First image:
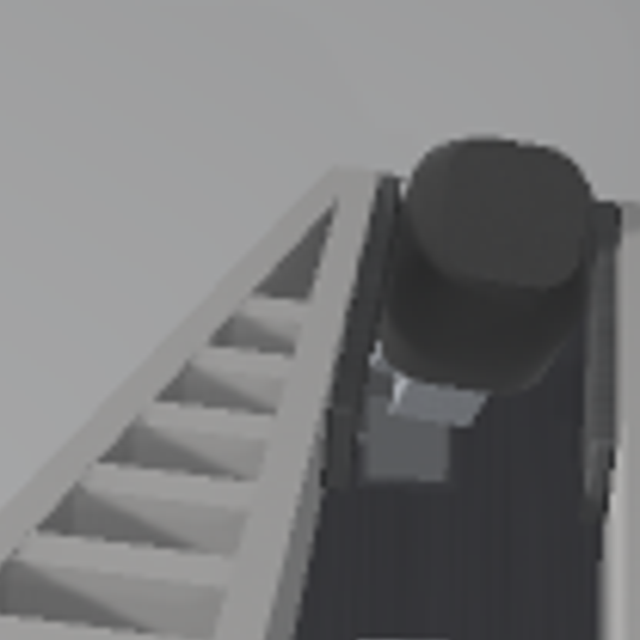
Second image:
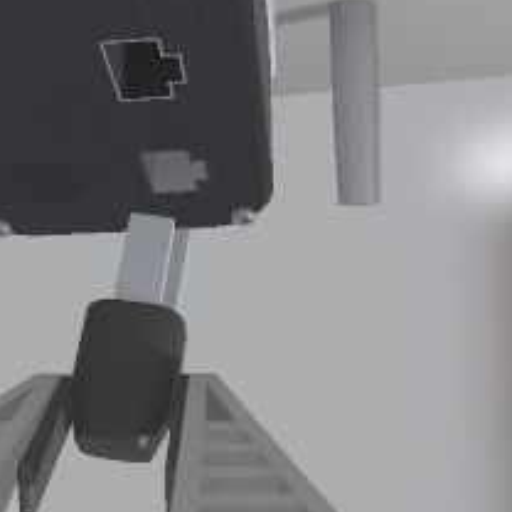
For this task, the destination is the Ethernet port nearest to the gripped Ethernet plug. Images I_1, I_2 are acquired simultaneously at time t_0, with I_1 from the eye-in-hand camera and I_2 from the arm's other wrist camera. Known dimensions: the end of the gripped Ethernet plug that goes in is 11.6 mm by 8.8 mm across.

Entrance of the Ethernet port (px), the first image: [408, 410]
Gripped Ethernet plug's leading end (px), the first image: [437, 353]
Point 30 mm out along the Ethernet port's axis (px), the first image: [414, 283]
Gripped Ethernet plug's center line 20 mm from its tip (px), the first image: [478, 277]
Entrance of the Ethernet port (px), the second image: [169, 172]
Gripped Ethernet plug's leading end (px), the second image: [155, 233]
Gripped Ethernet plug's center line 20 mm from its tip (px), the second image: [132, 352]
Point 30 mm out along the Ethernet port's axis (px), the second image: [165, 351]
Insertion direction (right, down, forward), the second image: [-0.01, -0.93, 0.37]
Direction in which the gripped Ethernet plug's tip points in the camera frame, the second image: [0.13, -0.91, 0.40]
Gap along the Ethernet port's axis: 10 mm
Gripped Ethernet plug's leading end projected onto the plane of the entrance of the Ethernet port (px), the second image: [156, 178]
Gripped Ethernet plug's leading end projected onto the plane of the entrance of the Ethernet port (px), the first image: [435, 392]
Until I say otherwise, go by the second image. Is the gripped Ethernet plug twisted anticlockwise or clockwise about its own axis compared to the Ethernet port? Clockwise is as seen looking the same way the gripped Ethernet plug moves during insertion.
Clockwise
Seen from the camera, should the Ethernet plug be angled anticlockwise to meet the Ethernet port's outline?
Yes
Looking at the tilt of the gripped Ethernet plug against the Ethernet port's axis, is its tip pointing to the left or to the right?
Right
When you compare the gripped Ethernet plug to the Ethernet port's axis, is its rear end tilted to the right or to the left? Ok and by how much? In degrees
8.1 degrees left
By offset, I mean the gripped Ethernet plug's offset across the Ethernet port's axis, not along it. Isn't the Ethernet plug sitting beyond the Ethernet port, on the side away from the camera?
Yes
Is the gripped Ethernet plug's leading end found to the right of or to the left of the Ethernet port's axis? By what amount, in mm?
2 mm left
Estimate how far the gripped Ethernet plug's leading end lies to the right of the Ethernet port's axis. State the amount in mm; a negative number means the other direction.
-2
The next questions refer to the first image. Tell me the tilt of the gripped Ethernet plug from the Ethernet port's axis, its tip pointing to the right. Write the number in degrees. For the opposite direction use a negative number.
-7.8
